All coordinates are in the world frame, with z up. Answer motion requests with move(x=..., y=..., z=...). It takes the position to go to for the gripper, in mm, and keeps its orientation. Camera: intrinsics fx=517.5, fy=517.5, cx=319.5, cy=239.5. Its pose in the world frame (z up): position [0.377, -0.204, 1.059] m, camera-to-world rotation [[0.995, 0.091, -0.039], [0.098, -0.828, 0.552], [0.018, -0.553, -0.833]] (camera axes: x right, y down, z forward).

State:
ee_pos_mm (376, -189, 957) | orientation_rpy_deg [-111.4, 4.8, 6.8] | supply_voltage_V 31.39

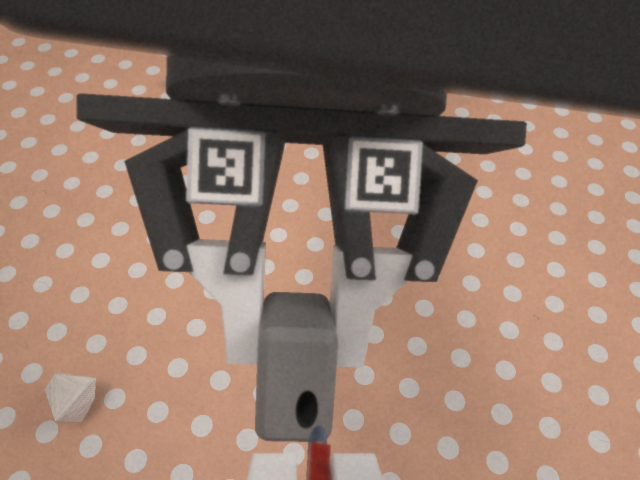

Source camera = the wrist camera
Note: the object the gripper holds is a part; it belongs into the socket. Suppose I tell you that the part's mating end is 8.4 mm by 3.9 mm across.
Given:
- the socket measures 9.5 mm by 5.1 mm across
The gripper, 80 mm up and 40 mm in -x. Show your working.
Now at (376, -189, 957)
Move by (-40, 0, 80)
x: 376 - 40 = 336
y: -189 + 0 = -189
z: 957 + 80 = 1037
Answer: move(x=336, y=-189, z=1037)

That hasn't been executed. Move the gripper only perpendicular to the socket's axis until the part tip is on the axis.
move(x=374, y=-188, z=958)
